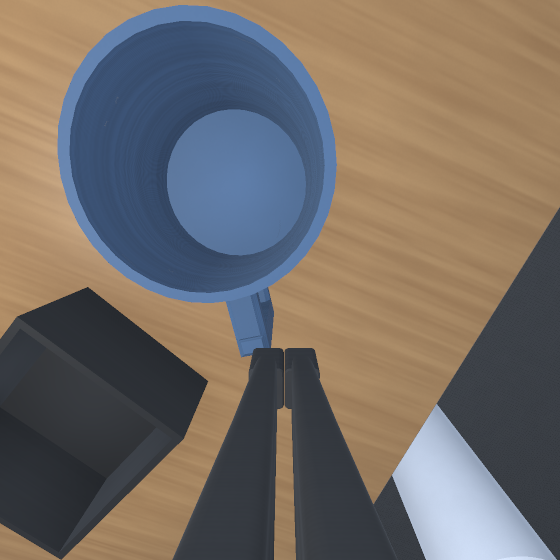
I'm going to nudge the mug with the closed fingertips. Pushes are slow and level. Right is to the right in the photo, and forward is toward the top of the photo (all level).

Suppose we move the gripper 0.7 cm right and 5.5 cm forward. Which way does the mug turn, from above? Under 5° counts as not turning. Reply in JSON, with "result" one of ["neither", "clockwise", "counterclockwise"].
{"result": "counterclockwise"}

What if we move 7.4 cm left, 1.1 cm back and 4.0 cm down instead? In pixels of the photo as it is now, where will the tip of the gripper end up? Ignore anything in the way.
(137, 342)

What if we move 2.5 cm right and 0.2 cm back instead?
(350, 369)
